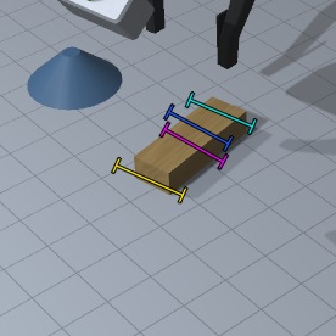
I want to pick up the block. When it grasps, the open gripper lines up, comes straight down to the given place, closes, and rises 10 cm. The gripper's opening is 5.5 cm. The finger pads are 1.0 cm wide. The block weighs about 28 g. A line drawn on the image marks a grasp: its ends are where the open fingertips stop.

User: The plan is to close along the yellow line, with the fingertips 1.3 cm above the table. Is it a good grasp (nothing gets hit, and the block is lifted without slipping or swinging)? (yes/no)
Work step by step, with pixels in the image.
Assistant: Open fingertips: (116, 165) and (182, 195)
Way in: clear.
Between the pads: nothing. They close 0.3 cm to the side of it.
Answer: no
